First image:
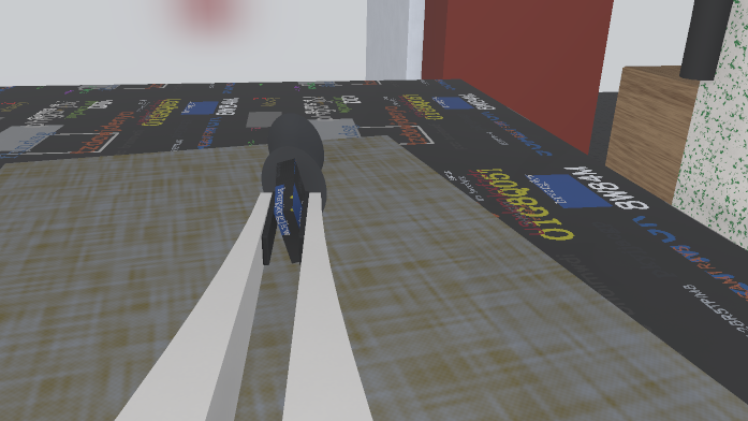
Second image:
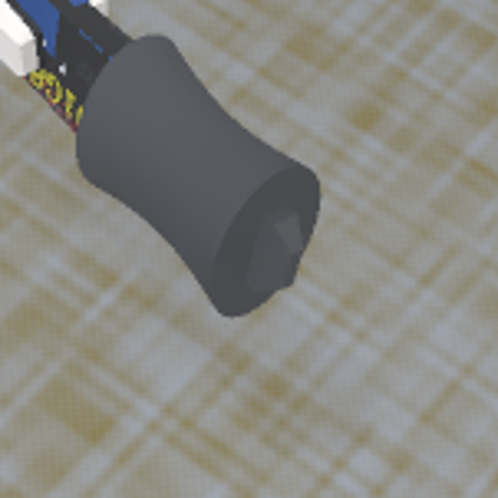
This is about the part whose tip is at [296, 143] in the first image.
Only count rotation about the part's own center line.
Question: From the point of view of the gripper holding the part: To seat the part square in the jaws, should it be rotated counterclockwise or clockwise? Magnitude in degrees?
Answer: 15° clockwise
